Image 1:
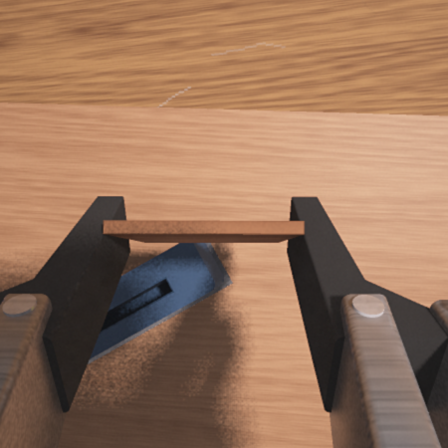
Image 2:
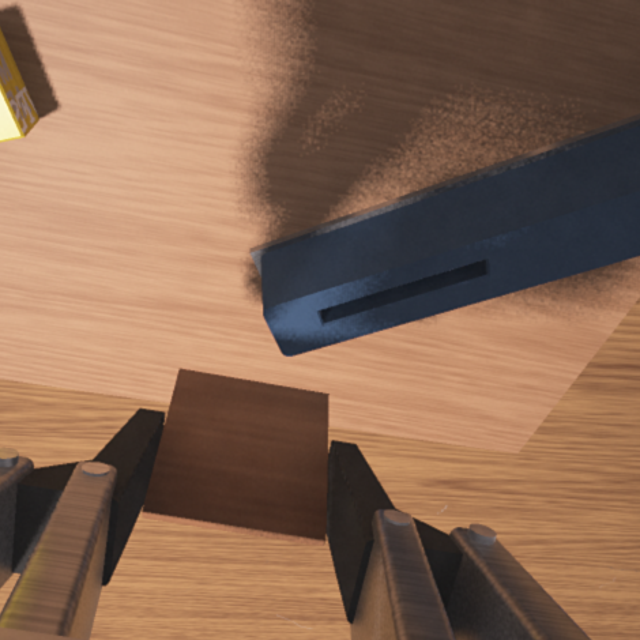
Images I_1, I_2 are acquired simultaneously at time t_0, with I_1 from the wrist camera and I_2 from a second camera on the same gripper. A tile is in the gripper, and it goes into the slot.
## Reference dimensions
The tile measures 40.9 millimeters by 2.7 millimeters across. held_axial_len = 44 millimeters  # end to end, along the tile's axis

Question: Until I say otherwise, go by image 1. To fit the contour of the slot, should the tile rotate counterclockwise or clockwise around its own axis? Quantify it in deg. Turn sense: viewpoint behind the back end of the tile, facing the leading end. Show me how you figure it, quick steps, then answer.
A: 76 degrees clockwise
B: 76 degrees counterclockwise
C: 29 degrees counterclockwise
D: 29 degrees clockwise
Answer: Across its leading end, its midline runs from (144, 238) to (277, 238)
Matched to the slot, that would run from (152, 271) to (269, 206)
So it's rolled about 29° clockwise
Answer: C
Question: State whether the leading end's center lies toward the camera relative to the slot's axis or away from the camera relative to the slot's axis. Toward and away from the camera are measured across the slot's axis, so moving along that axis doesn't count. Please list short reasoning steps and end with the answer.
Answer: Image 1: leading end at (211, 238), slot at (114, 315)
Image 2: leading end at (254, 383), slot at (401, 294)
Let g be the gap along the axis, d the offset away from image 1's camera, and s the offset downward in image 1
s ≈ -15.5 mm
In image 1 it looks -34.4 mm out along the axis: 0.4 g + 0.91 d + 0.12 s = -34.4
In image 2 it looks 10.2 mm out along the axis: 0.65 g + 0.21 d - 0.73 s = 10.2
Solving: g = 11.5 mm, d = -40.8 mm
Answer: Toward
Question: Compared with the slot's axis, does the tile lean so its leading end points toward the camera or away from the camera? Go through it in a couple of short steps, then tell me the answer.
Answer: Leading end at (211, 238)
30 mm back along its center line: (206, 231)
If it were straight, that would be at (191, 236)
The difference has a component of 15.6 px toward the camera
At about 4.19 px/mm, that's 15.6 / 4.19 = 3.7 mm
Its back end leans asin(3.7 / 30) = 7° that way, so its leading end points away from the camera
Answer: Away
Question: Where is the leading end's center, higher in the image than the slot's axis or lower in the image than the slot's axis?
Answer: Higher
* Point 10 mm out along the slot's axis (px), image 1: (102, 320)
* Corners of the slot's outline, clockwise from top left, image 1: (57, 339), (165, 278), (172, 291), (64, 352)
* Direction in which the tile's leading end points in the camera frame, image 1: [-0.01, 0.10, 0.99]
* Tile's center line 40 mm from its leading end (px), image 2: (235, 515)
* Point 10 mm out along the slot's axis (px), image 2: (409, 319)
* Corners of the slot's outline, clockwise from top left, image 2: (318, 311), (486, 260), (488, 275), (323, 324)
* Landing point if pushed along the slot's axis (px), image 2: (253, 354)
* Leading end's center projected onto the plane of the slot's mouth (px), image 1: (216, 239)
